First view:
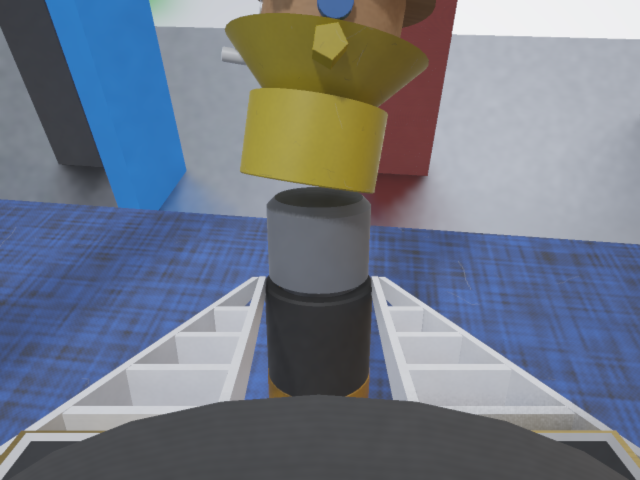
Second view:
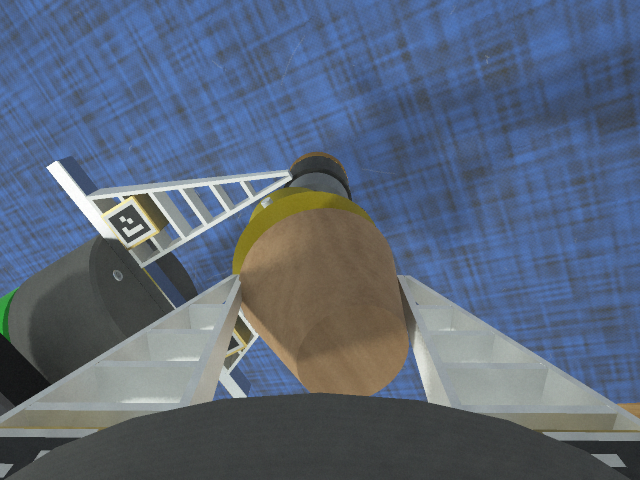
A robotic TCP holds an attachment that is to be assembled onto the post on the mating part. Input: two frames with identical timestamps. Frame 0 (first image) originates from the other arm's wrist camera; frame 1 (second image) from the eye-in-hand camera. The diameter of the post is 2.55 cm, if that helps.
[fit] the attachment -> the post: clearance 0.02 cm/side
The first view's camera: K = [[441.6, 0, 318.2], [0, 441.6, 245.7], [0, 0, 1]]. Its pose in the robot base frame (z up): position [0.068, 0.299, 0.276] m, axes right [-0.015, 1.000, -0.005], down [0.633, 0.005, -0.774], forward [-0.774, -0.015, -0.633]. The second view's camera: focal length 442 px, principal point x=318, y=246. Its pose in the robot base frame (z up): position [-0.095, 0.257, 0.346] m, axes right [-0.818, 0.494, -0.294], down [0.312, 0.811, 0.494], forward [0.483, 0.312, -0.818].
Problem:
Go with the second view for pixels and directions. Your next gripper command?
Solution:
Swing the attachment's rear end 14 degrees left, pivoting on its leading end. Shift the attachment 7 mm right and 2 mm closer to the camera. Then slide it straight on.
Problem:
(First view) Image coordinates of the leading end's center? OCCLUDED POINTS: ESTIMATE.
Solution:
x=307, y=182
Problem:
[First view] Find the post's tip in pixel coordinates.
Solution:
x=318, y=196
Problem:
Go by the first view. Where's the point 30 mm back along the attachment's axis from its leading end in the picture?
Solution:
x=328, y=42
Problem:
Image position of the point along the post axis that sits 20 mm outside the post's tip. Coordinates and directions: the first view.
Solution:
x=318, y=110
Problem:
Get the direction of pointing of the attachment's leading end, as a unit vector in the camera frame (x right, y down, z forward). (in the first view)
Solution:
[-0.16, 0.97, 0.16]
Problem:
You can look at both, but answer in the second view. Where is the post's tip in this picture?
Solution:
x=315, y=221
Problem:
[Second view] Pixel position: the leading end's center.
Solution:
x=292, y=229
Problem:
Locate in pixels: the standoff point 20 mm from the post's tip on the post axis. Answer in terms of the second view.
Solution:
x=314, y=241
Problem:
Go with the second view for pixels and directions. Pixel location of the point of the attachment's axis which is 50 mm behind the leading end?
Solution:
x=329, y=305
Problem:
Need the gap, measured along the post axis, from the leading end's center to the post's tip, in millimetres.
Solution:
5 mm
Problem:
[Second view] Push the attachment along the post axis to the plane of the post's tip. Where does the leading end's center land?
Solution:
x=293, y=225
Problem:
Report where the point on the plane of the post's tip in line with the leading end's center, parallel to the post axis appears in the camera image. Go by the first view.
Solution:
x=307, y=203
